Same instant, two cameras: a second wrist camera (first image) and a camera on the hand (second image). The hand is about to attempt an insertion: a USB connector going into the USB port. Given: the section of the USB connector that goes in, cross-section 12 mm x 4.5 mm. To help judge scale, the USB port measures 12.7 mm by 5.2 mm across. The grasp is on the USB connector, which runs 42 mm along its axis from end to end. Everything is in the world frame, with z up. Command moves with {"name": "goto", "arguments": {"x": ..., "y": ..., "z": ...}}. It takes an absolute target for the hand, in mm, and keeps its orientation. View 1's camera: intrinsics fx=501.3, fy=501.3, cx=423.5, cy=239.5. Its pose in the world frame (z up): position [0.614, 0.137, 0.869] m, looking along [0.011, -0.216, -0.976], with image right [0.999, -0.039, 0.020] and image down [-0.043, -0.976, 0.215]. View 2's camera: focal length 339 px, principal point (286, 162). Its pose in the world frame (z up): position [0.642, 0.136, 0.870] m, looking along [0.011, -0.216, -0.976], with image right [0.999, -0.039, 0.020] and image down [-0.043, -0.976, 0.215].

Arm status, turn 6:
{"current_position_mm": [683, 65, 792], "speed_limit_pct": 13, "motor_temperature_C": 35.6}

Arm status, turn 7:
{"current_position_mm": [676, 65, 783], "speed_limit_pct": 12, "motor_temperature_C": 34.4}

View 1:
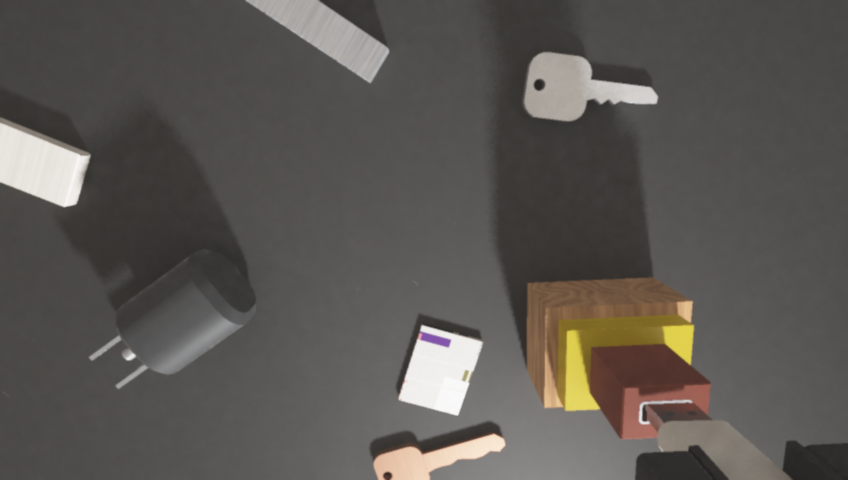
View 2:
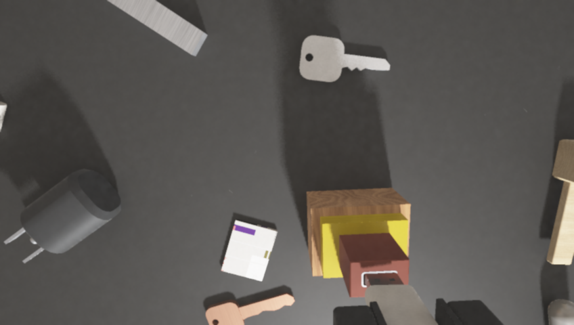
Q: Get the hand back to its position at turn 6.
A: {"name": "goto", "arguments": {"x": 683, "y": 65, "z": 792}}
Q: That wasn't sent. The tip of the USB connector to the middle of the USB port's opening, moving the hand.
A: {"name": "goto", "arguments": {"x": 676, "y": 63, "z": 781}}
